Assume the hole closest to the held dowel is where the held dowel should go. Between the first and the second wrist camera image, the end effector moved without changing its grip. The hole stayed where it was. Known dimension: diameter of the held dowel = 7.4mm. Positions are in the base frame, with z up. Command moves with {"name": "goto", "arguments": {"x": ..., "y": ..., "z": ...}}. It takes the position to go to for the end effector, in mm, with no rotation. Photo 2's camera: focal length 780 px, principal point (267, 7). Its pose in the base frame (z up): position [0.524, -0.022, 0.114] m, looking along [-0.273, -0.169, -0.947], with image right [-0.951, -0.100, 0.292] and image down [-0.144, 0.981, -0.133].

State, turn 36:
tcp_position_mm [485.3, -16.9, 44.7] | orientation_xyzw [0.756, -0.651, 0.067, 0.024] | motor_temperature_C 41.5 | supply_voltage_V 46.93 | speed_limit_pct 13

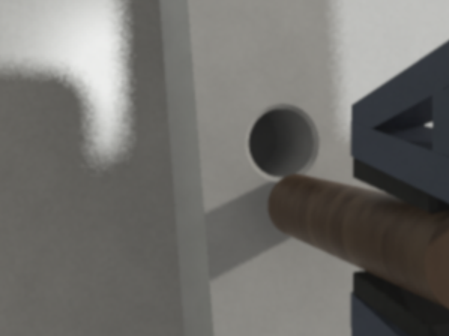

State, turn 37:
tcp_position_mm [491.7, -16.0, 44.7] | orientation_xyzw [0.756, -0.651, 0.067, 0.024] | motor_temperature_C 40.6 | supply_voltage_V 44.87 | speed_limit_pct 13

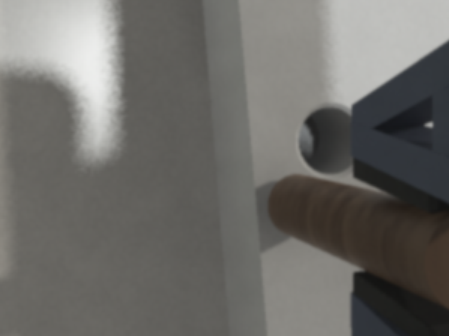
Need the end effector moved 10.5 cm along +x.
{"name": "goto", "arguments": {"x": 596.7, "y": -16.0, "z": 44.7}}
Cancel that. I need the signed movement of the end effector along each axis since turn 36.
[6.4, 0.9, 0.0]
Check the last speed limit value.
13%
